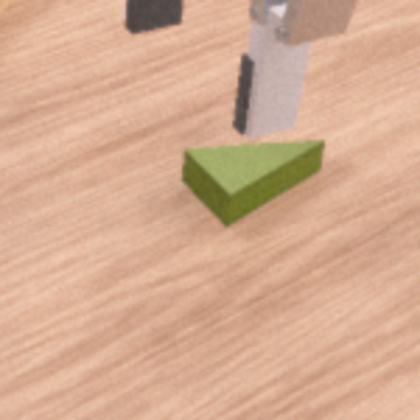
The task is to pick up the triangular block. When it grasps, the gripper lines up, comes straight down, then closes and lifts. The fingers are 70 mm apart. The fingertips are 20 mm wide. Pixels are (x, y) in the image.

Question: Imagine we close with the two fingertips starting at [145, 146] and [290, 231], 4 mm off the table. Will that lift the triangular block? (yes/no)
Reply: yes
